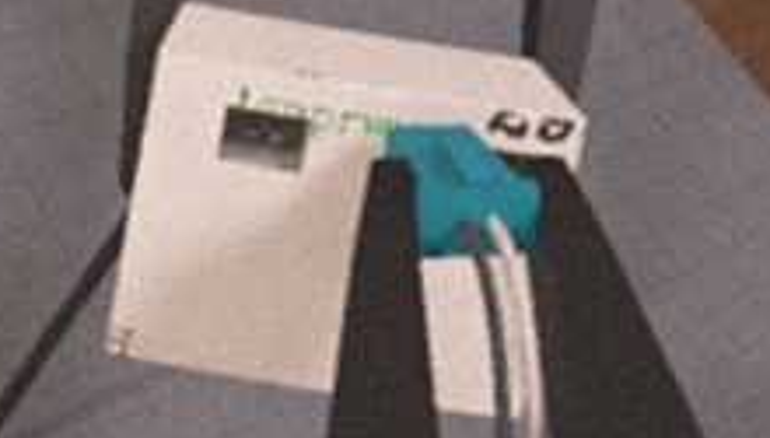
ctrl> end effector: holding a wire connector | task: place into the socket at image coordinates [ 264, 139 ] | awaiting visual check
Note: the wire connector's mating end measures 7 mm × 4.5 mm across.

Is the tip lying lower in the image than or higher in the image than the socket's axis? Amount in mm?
lower, 0.5 mm

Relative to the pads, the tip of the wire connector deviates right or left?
left

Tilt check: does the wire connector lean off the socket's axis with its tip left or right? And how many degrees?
left, 5 degrees

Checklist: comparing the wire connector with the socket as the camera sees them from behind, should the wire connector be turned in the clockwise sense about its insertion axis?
Yes

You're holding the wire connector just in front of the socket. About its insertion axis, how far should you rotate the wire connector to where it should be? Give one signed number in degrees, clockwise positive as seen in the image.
+10°

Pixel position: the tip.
x=425, y=150

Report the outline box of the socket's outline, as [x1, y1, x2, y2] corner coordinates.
[215, 104, 312, 174]

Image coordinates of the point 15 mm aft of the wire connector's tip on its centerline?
x=459, y=196

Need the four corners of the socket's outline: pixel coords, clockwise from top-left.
x=226, y=104, x=312, y=119, x=301, y=174, x=215, y=159

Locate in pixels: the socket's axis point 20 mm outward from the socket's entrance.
x=259, y=198

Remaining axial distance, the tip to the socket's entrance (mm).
Unclear from nearly end-on: probably 0 to 8 mm. A side view would help.

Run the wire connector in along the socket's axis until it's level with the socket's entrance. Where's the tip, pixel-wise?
x=423, y=144

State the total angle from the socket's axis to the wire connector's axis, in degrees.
5 degrees
